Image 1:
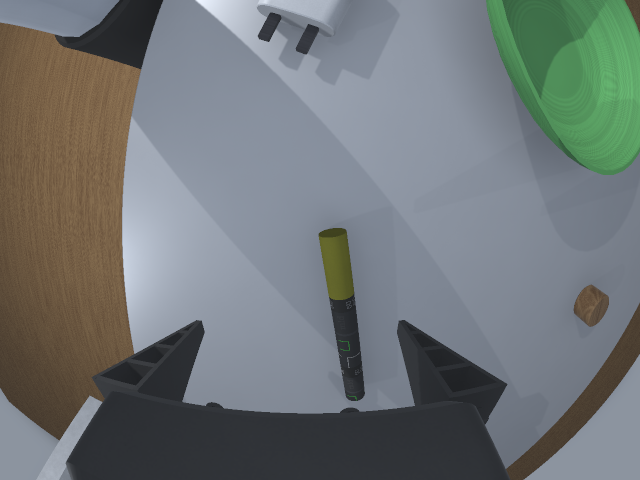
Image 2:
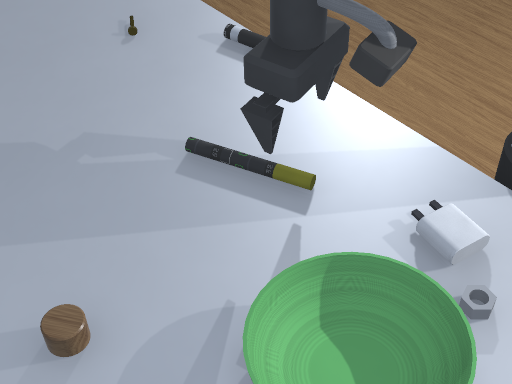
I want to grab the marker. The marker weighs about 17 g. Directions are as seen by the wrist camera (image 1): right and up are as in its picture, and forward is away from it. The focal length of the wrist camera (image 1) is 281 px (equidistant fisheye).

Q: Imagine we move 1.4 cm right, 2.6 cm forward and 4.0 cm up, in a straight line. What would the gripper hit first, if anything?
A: Nothing

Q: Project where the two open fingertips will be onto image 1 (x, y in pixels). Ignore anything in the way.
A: (241, 245) and (410, 242)

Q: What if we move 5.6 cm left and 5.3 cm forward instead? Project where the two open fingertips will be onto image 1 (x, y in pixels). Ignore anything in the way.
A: (163, 298) and (290, 303)

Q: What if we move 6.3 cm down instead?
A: (217, 429) and (387, 431)

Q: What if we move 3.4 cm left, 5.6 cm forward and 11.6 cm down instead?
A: (209, 432) and (323, 440)
